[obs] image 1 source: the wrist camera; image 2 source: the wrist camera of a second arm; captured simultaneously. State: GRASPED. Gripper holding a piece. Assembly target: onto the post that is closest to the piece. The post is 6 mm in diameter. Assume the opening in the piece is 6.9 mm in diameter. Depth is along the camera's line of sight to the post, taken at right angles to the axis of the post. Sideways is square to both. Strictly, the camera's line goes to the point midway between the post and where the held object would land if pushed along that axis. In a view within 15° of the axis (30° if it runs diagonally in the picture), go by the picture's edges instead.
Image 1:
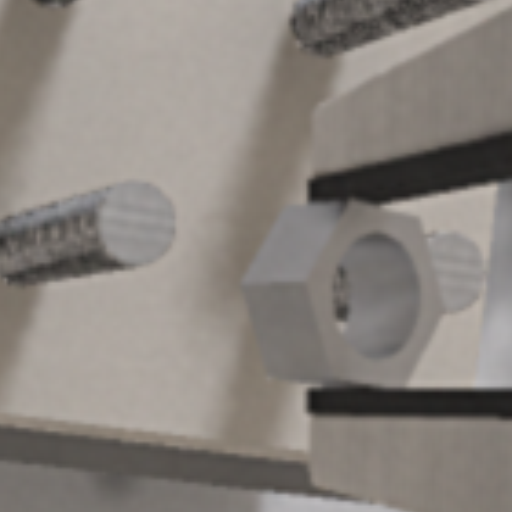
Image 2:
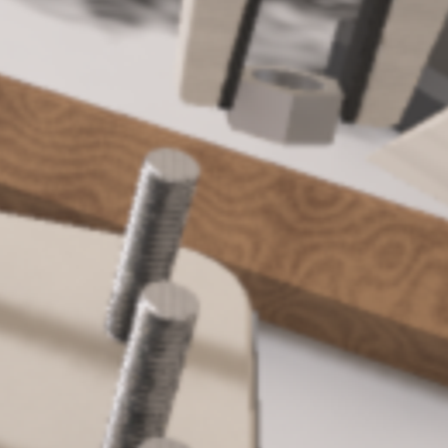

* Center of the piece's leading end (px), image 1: (307, 298)
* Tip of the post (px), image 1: (137, 223)
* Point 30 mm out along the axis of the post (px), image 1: (370, 170)
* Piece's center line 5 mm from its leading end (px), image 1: (376, 296)
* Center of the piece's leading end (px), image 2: (277, 130)
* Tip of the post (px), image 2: (171, 298)
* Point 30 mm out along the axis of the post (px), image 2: (237, 49)
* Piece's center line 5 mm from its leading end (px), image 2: (287, 80)
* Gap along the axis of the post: 20 mm
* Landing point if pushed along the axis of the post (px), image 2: (230, 296)
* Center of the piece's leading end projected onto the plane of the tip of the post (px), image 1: (159, 314)
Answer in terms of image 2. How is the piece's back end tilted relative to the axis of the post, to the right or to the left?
Left
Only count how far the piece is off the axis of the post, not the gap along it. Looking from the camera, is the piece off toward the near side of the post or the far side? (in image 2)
Far side
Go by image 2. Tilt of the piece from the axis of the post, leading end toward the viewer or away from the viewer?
Toward
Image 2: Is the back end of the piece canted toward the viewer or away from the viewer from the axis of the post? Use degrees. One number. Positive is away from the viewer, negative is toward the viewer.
18
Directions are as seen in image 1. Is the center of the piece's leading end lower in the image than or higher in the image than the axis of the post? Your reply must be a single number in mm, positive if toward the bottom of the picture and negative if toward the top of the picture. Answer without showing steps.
6
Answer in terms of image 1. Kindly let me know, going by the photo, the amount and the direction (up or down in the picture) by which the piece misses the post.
Down, 6 mm
